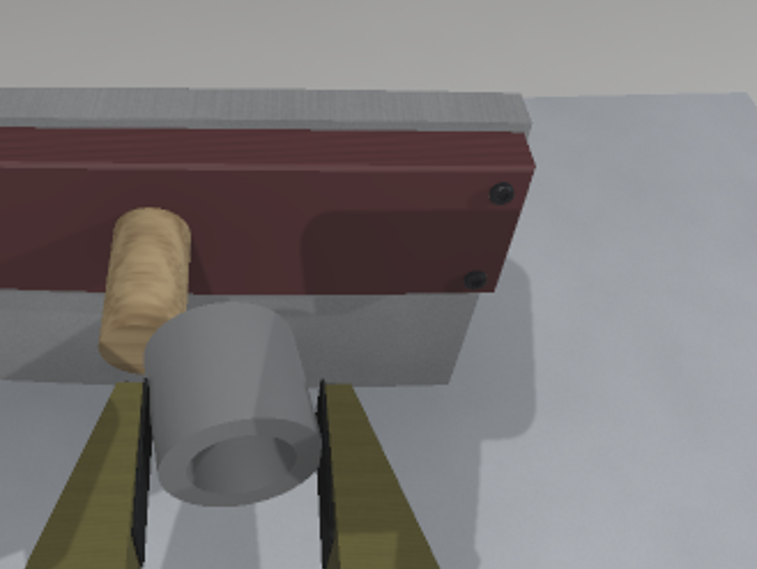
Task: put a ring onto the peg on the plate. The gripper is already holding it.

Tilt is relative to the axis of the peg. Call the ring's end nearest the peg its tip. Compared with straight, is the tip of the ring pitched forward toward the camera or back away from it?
The tip is pitched back away from the camera.

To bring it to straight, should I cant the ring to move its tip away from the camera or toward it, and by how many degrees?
Tip toward the camera, 5°

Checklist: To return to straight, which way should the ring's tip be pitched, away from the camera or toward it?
The tip should be pitched 5° toward the camera.

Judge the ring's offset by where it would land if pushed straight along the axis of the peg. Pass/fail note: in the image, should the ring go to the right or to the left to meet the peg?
To the left

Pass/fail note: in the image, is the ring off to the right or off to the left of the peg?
Off to the right

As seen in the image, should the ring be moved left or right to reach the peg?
Left

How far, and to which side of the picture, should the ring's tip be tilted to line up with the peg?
9° to the right

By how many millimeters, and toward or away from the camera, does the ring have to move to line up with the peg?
5.6 mm away from the camera.

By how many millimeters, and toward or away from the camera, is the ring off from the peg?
5.6 mm toward the camera.
